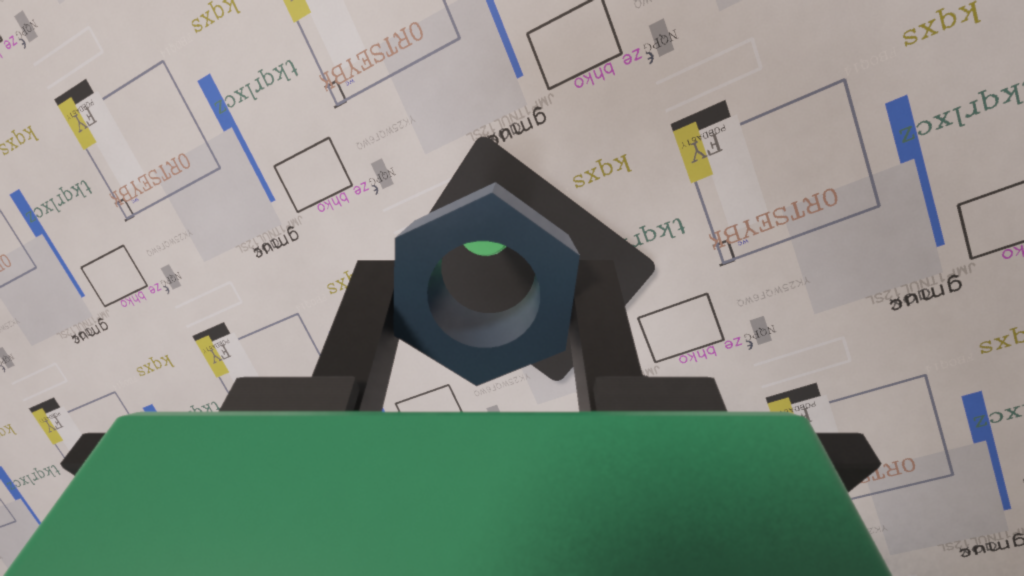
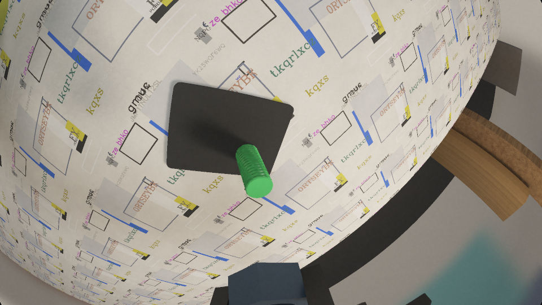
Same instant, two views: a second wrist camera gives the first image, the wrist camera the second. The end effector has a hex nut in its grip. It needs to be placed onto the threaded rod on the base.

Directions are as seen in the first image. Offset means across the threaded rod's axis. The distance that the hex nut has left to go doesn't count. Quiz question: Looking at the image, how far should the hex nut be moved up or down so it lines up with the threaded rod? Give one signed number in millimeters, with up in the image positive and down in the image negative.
+2.3 mm
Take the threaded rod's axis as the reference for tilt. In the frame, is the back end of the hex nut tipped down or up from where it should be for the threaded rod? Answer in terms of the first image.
down
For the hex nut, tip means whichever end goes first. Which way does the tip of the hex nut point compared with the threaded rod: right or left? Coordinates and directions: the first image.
Left
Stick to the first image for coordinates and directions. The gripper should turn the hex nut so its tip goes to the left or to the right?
So the tip goes to the right.
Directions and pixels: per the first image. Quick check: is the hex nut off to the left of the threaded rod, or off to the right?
It's off to the right.
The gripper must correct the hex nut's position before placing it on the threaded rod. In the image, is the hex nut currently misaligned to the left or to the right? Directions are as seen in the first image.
To the right
